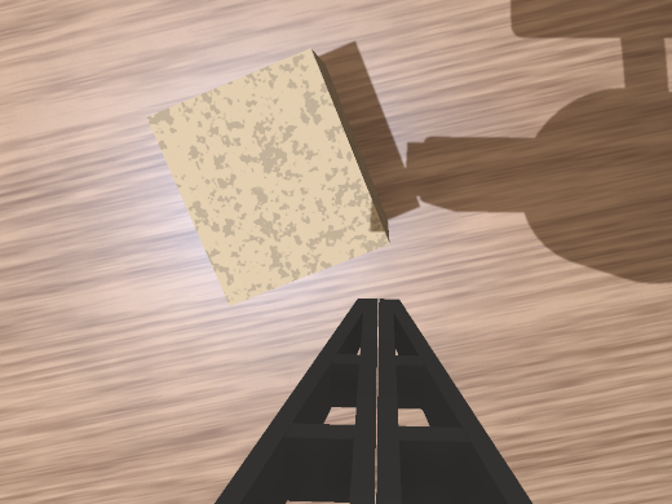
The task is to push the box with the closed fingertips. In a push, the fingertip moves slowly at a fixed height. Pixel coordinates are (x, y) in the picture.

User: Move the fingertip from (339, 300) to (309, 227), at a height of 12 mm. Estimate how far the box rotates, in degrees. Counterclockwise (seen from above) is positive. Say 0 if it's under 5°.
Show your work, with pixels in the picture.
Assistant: In the picture, it goes mostly up.
The center of mass is at (281, 174). Projected to the push's height, it's at (288, 171).
The push's line passes through the center of mass.
Pushing up, through the center of mass, slides it with almost no turn.
Answer: 0
